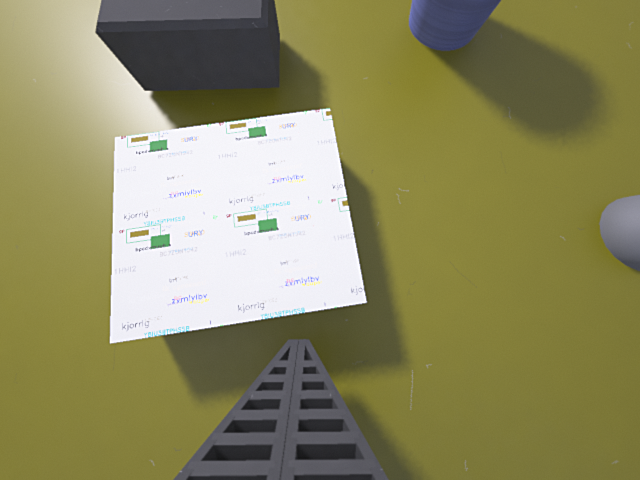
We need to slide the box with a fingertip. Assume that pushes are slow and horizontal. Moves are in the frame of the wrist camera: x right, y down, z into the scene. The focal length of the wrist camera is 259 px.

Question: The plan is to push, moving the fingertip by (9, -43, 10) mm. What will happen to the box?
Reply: It slides, and turns counterclockwise by about 20° (seen from above).

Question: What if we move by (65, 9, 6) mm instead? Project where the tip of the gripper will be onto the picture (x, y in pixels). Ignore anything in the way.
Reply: (440, 361)
